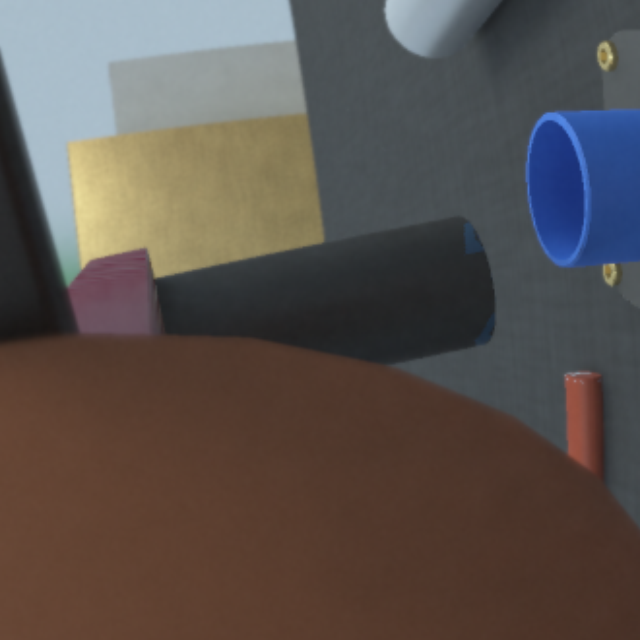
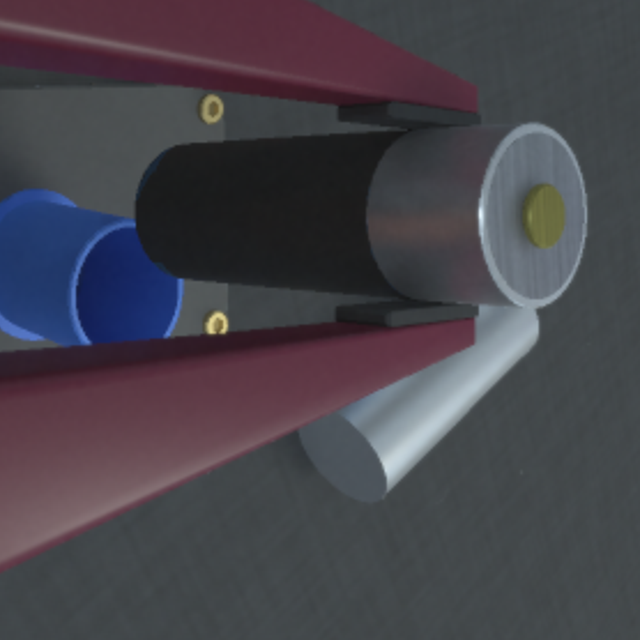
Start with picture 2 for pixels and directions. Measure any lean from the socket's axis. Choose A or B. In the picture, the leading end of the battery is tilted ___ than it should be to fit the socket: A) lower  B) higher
A

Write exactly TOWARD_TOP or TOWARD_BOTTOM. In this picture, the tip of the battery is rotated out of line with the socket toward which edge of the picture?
TOWARD_BOTTOM

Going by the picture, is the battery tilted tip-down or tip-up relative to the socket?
tip-down

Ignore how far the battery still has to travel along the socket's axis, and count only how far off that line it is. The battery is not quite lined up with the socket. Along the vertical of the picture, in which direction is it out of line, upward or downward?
Upward

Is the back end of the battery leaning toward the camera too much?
Yes

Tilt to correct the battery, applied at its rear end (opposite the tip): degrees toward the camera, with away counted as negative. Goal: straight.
-3°
